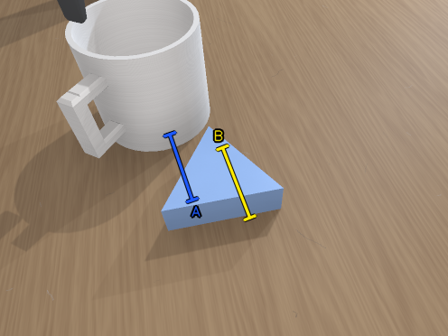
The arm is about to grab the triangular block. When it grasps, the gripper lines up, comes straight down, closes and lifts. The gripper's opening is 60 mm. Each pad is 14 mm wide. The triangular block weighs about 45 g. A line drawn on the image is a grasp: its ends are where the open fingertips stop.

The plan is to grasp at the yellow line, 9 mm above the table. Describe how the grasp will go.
A finger hits the triangular block on the way in.
